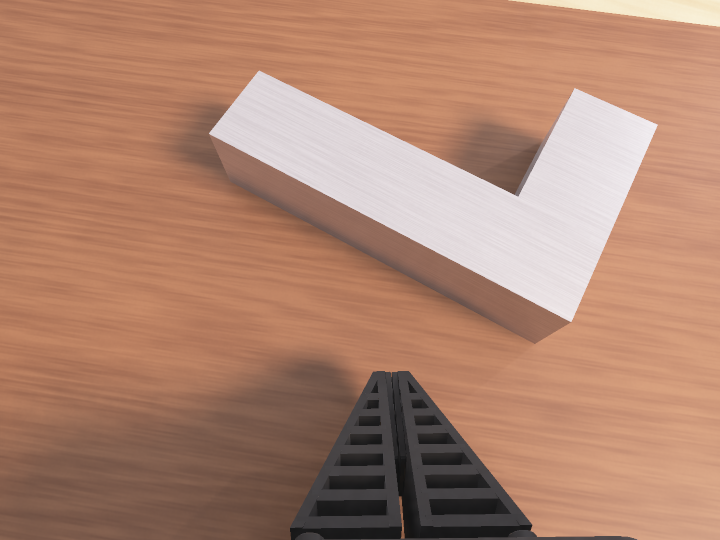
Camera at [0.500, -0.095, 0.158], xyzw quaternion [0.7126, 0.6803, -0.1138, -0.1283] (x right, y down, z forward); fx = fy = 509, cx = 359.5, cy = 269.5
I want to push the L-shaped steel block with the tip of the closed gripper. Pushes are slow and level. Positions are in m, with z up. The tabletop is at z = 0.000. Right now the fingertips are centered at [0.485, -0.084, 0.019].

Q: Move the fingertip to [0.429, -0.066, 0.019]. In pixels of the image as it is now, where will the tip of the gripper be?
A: [438, 202]

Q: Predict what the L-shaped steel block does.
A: It slides along with almost no turn.
